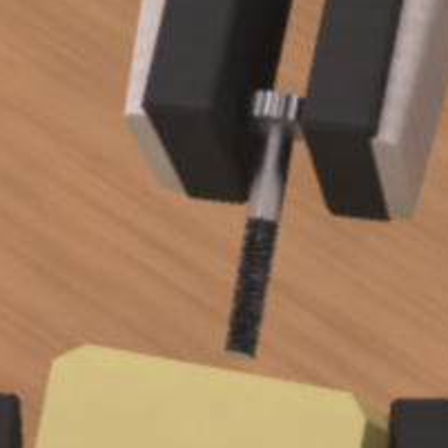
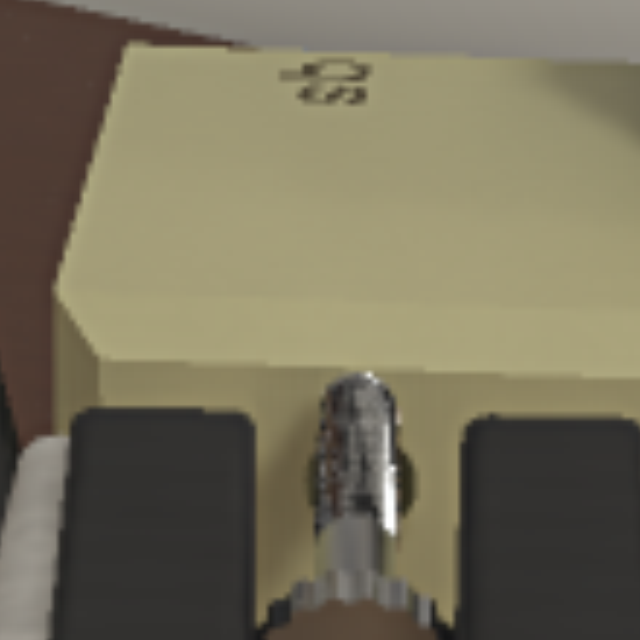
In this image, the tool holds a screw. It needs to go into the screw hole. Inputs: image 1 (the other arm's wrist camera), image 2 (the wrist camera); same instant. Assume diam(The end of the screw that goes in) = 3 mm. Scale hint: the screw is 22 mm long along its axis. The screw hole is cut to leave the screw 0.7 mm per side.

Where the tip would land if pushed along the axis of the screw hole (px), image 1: (236,372)
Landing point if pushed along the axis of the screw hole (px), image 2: (360,394)
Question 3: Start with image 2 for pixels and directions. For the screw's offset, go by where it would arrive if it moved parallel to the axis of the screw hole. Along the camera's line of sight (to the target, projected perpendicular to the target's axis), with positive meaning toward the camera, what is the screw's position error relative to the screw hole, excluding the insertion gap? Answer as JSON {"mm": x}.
{"mm": 3.7}
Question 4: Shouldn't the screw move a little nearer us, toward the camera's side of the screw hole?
No
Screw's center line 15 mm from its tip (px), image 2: (354,596)
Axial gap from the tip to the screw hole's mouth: 1.3 mm
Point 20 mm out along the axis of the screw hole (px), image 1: (290,146)
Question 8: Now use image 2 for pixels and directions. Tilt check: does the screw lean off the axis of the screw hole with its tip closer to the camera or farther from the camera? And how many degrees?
Closer, 3°
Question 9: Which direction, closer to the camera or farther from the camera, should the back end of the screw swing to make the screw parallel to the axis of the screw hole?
Closer
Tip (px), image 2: (358,406)
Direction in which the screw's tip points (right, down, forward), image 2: [-0.01, -0.48, 0.88]
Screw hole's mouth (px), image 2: (360,483)
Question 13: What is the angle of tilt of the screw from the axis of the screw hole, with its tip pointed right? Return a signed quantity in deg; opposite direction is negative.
-3
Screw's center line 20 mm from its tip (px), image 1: (279,124)
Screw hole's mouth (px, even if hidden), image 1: (244,376)
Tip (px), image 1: (239,357)
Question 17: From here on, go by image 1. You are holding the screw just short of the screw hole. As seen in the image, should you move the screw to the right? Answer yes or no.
Yes
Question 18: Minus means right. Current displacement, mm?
0.8 mm
